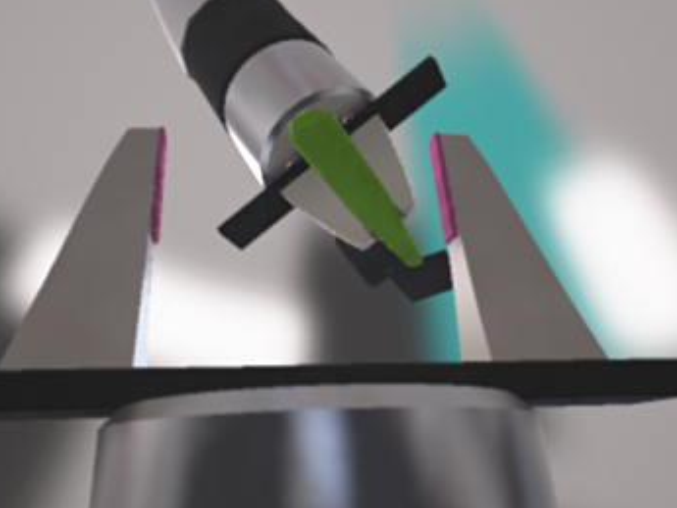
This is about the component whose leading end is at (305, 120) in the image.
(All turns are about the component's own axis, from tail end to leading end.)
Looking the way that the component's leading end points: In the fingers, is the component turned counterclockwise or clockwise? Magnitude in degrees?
20° counterclockwise
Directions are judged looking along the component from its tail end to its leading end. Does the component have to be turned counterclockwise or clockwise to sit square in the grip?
clockwise
